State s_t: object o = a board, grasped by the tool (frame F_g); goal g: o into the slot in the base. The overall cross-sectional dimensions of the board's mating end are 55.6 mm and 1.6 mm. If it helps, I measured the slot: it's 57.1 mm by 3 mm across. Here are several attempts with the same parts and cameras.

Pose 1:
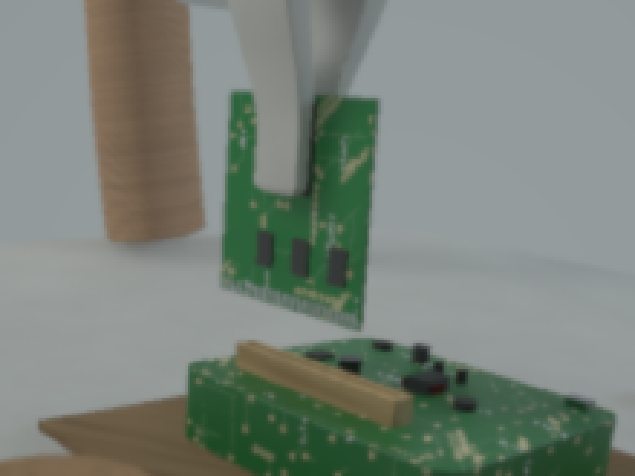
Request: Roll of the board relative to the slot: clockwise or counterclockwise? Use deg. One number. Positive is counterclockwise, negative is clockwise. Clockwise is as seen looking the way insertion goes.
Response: 0

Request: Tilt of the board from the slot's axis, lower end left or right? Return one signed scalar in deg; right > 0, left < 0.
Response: 1

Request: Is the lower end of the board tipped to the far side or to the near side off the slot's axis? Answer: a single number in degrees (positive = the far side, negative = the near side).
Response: 2

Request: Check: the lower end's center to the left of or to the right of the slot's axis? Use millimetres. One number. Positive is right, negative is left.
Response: -10

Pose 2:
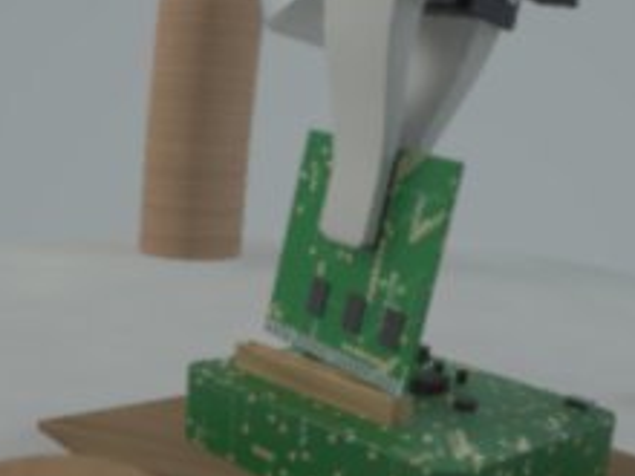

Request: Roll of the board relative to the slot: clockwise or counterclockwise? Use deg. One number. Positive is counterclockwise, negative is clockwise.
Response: -4

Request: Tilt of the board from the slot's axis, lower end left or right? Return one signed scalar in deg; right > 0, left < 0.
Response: -8

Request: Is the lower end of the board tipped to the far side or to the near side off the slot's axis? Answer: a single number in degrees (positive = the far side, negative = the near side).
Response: -1

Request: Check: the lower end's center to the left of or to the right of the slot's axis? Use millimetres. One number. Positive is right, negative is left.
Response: 3

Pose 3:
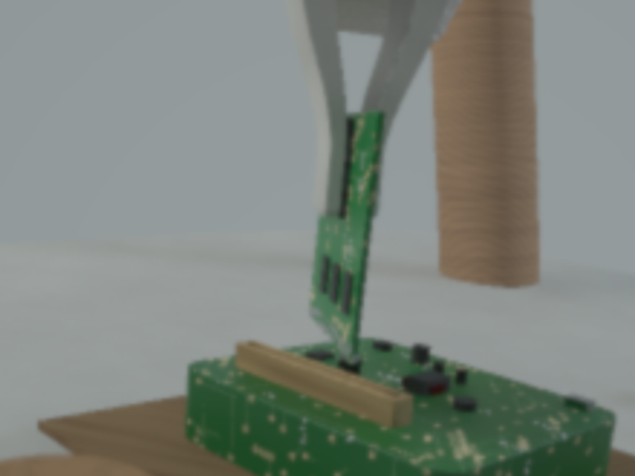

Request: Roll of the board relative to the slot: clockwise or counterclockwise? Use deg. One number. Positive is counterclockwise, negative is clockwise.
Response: -33

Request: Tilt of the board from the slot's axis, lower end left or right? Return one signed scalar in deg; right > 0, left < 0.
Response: -1

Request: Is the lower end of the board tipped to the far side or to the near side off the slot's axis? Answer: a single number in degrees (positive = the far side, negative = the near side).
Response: -1

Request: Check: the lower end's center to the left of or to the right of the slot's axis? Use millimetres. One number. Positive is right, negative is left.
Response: 2

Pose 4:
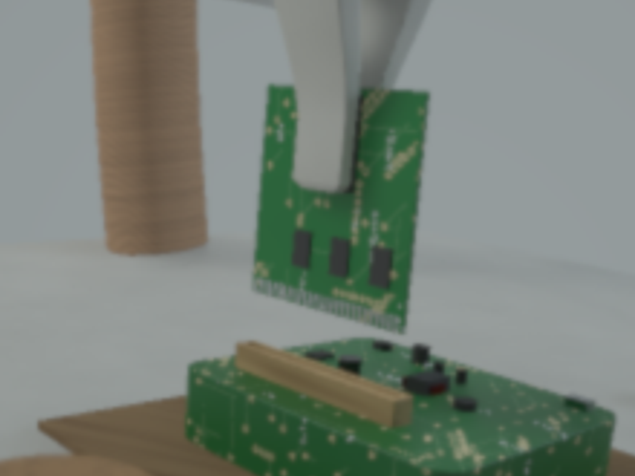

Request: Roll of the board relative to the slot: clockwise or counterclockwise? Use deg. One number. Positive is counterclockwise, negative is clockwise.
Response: 0

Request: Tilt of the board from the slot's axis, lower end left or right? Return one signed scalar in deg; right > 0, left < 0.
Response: 0

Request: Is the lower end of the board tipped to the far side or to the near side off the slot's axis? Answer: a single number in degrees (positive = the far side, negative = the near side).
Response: 0

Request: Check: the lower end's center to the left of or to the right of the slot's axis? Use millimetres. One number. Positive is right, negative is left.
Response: 0

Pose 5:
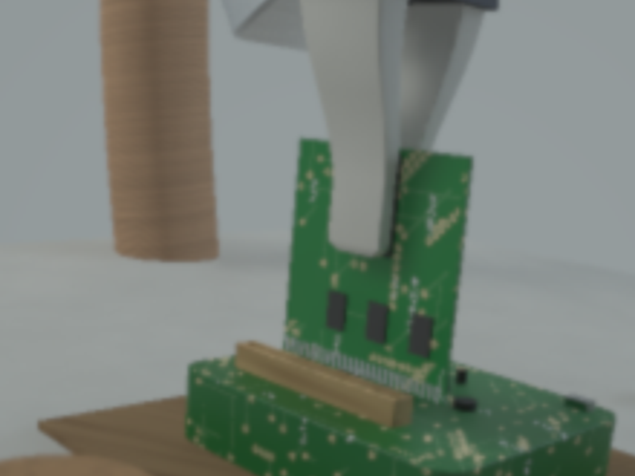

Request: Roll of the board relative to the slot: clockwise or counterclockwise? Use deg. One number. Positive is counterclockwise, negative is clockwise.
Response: 0

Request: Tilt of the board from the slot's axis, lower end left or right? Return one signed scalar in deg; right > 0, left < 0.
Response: 0

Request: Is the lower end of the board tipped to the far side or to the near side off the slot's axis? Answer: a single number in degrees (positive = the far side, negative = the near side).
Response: 0

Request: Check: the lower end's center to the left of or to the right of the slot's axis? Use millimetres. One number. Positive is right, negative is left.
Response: 10

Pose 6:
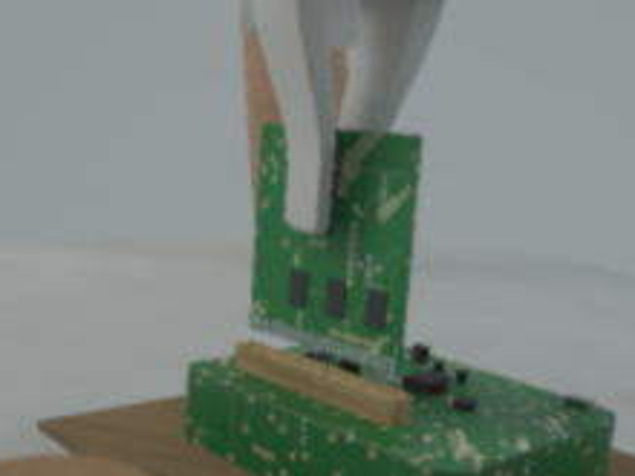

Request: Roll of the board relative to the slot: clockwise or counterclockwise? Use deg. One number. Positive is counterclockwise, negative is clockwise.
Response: 0

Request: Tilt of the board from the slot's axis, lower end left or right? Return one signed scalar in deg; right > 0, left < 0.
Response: 1

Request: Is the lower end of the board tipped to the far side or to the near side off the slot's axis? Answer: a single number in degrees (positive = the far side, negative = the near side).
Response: 0

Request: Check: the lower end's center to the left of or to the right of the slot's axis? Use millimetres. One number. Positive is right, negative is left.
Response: 0
